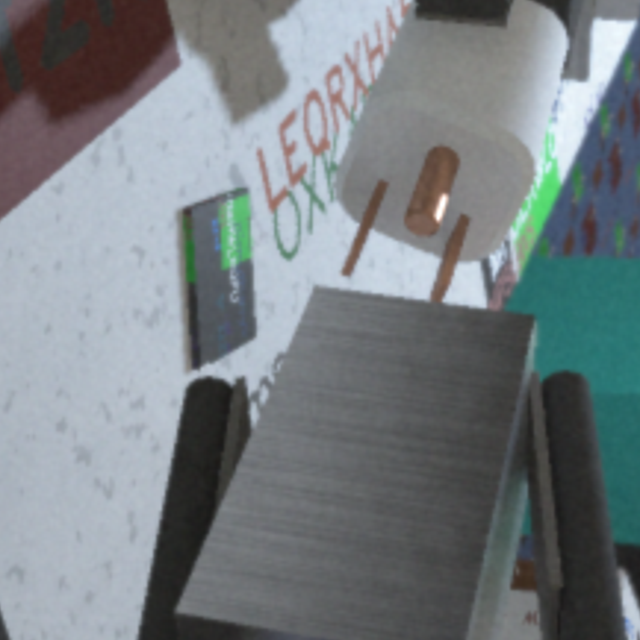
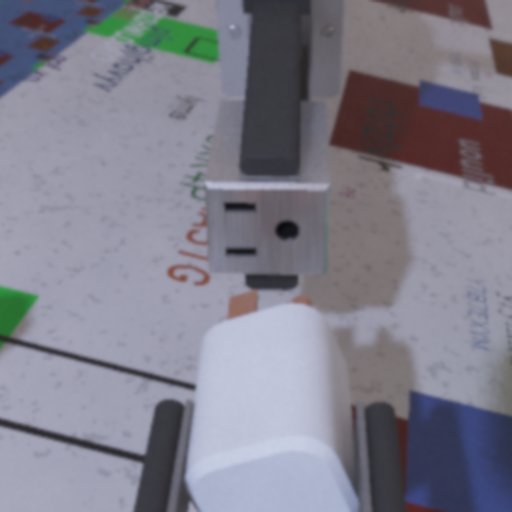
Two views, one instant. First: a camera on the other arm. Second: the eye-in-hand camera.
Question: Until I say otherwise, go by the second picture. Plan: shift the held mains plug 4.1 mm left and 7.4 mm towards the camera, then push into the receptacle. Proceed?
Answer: Not yet. Roll the held mains plug 20° clockwise, as seen from its rear end. Then make that move, and slide it straight in.
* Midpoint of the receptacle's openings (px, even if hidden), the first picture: (430, 392)
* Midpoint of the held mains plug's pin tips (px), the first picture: (406, 255)
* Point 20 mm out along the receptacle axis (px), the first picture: (462, 285)
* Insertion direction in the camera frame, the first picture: [-0.20, 0.49, -0.85]
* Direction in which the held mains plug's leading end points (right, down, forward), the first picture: [-0.20, 0.51, -0.84]
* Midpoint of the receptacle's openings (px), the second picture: (262, 230)
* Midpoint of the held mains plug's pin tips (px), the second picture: (276, 309)
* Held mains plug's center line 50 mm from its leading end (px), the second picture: (273, 493)
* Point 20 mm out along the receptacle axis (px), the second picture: (258, 281)
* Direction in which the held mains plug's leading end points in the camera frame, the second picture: [-0.02, -0.50, 0.86]
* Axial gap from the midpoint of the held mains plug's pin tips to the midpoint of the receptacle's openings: 20.2 mm
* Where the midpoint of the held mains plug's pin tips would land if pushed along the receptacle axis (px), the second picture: (278, 256)
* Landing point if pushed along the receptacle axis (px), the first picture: (369, 361)
